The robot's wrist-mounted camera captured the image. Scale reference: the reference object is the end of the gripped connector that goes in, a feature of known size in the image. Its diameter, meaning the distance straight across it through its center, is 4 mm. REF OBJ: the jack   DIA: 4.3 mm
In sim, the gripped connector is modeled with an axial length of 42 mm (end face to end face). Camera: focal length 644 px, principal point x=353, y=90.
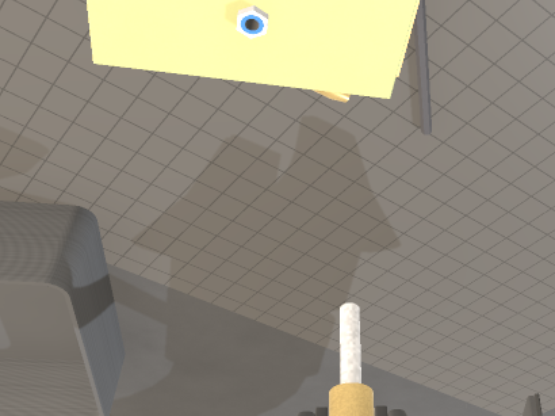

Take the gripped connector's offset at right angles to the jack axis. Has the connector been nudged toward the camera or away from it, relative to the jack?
Away from it

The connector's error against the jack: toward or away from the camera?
Away

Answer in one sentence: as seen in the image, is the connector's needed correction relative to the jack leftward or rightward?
Its needed correction is leftward.

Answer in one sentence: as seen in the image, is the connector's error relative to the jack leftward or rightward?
Its error is rightward.
